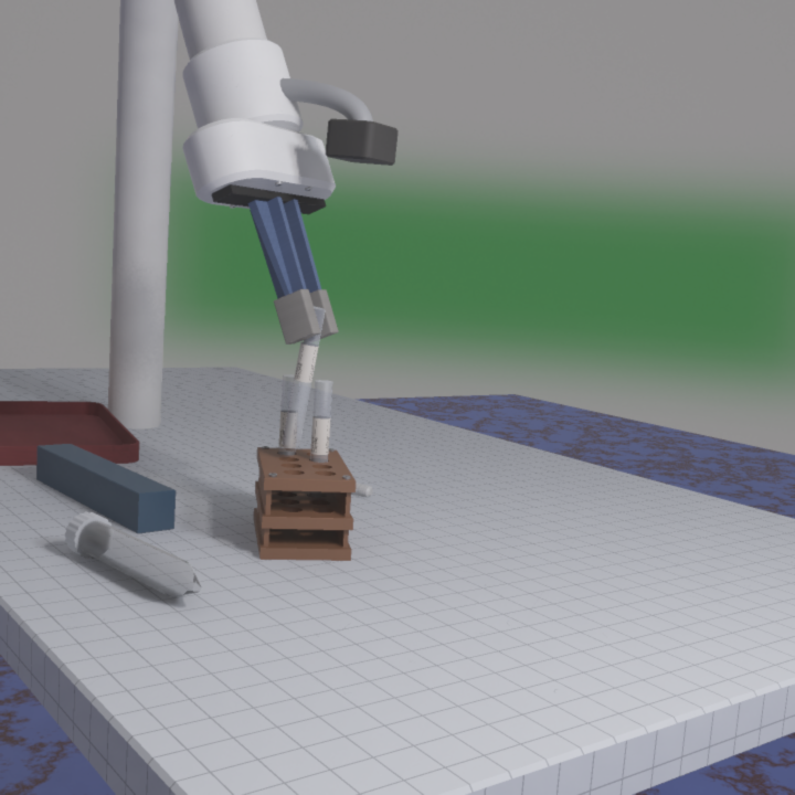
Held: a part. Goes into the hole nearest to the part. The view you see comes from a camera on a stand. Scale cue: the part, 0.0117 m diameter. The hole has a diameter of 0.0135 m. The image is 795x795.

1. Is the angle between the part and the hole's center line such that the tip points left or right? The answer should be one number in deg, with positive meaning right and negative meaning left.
-7
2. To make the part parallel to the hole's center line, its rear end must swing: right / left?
Left
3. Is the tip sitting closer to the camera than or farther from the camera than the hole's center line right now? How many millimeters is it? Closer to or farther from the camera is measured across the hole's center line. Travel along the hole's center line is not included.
Hard to tell from this view: probably between 3 mm closer and 12 mm farther. A closer look or another angle would help.
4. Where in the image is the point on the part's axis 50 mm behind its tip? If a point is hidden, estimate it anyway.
(303,377)
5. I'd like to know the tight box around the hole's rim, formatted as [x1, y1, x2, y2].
[278, 457, 299, 461]
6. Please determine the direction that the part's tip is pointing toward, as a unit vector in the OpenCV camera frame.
[-0.20, 0.96, 0.18]
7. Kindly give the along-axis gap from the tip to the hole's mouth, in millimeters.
6 mm
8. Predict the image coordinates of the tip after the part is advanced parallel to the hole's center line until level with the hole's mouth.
(289,459)
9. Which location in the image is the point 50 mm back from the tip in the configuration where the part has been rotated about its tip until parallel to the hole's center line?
(293,376)
